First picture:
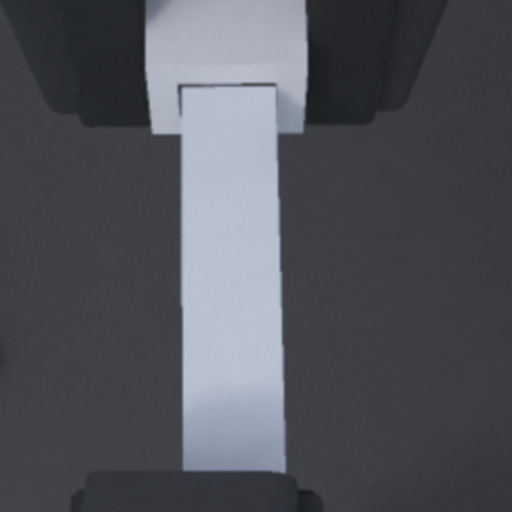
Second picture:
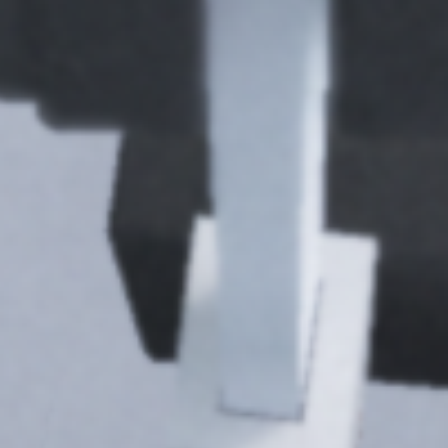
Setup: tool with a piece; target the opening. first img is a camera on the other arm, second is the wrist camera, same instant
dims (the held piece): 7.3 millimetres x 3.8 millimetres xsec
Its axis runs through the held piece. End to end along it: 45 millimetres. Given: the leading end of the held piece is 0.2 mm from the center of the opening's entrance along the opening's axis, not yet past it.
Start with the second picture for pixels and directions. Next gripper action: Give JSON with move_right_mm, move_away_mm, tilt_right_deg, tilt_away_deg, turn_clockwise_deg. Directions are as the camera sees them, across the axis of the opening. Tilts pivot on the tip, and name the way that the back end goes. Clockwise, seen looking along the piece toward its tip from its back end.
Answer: {"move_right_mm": 0.0, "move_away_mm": 0.1, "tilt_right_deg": 0, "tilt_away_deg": 0, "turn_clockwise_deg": 0}
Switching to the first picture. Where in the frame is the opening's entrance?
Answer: (227, 100)
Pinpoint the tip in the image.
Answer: (228, 101)
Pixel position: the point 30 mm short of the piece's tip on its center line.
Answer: (234, 454)
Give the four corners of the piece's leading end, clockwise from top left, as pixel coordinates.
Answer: (181, 87), (275, 86), (274, 116), (183, 116)
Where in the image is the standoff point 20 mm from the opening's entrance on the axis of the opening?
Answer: (231, 328)
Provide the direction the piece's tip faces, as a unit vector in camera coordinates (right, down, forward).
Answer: [-0.02, -0.95, 0.30]
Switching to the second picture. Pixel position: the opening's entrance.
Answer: (270, 344)
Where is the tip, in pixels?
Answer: (270, 345)
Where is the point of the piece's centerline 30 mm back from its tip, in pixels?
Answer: (269, 55)
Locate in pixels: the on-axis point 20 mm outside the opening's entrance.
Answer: (268, 166)
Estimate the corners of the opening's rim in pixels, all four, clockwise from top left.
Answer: (237, 266), (323, 277), (303, 423), (217, 412)
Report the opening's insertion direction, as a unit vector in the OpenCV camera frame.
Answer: [-0.04, 0.18, 0.98]
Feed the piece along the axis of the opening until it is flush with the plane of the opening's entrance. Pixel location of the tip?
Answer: (270, 346)
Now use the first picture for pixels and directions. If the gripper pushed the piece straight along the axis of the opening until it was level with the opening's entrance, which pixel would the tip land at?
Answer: (228, 100)
